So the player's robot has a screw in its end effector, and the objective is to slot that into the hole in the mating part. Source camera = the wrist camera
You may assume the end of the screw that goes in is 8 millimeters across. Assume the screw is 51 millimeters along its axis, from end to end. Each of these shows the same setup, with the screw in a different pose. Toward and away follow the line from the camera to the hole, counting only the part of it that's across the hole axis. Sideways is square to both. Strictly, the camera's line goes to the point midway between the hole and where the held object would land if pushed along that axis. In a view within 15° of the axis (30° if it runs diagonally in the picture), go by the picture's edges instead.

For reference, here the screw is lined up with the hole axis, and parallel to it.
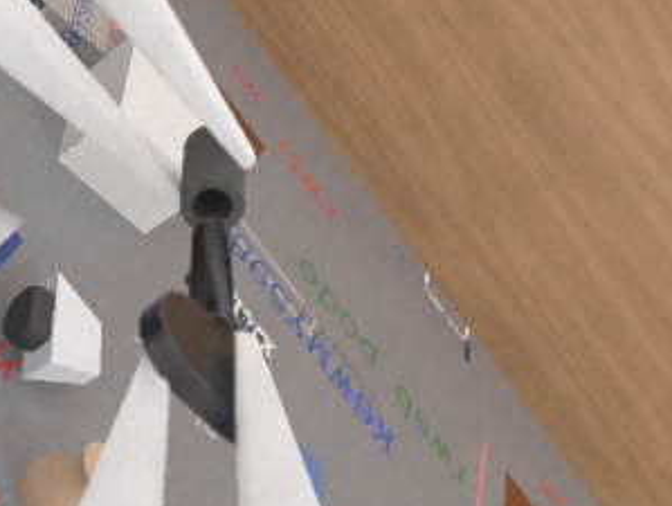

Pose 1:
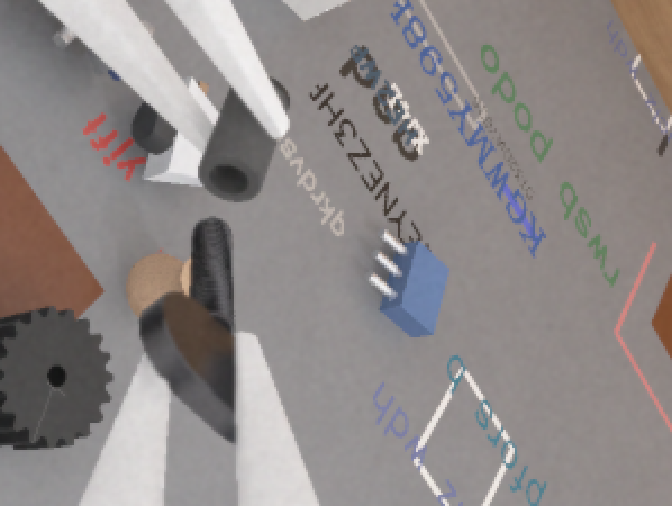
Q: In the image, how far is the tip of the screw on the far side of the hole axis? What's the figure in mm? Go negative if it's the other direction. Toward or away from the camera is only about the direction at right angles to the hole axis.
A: 2.1
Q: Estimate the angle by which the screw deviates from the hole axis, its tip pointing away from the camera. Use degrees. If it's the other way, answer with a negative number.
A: 22
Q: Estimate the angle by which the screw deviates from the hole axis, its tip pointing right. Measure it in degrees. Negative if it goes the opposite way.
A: -10
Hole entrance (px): [229, 179]

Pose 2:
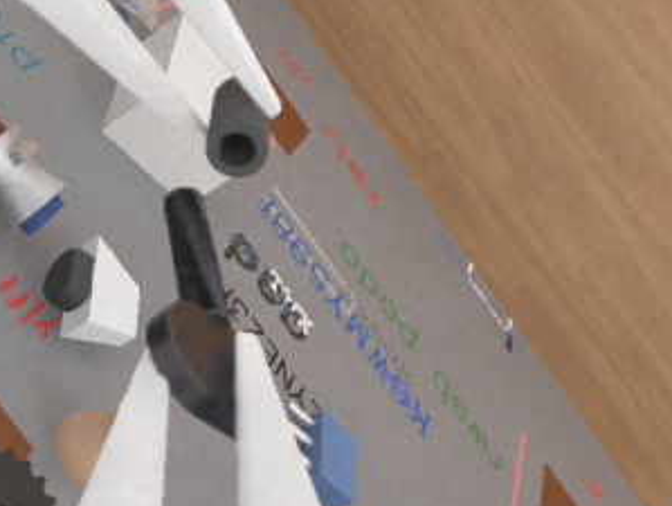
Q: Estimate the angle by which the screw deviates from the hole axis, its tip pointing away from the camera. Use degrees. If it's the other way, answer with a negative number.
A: -11
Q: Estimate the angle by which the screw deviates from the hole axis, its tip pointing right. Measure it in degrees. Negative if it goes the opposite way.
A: -14
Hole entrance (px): [236, 150]

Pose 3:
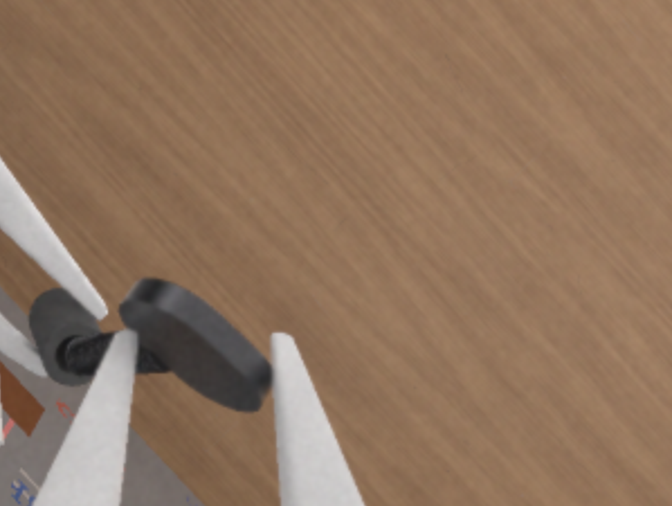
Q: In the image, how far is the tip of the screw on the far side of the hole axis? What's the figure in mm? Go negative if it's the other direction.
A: -3.1
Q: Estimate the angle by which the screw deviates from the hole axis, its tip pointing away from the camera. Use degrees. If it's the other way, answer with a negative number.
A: 12
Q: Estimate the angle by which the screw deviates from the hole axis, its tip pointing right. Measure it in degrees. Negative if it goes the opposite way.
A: -23
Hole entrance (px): [75, 354]

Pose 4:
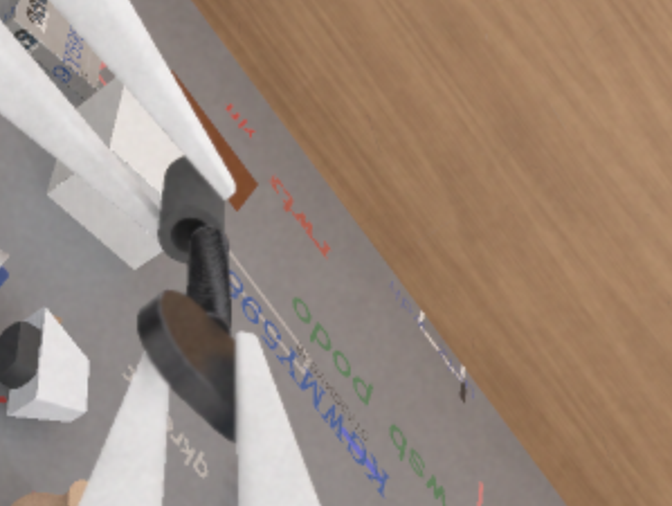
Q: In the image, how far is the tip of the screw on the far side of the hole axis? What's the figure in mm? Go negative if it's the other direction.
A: -2.3
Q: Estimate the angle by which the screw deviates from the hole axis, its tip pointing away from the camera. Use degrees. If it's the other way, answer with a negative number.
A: 1
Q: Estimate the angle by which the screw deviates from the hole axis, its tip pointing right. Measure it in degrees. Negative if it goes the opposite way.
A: 0
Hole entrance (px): [191, 235]

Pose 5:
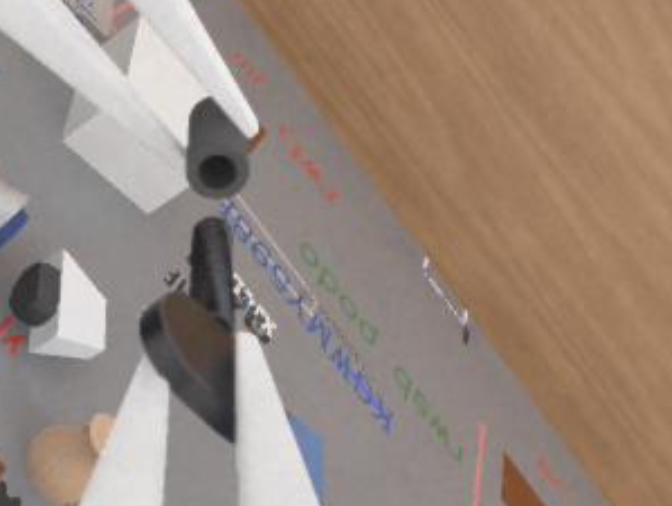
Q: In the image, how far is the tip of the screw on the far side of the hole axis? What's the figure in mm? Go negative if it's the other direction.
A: 2.4
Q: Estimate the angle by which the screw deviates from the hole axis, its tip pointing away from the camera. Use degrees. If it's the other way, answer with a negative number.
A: 0
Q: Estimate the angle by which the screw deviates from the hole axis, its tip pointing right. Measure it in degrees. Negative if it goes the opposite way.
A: 0
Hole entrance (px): [217, 172]
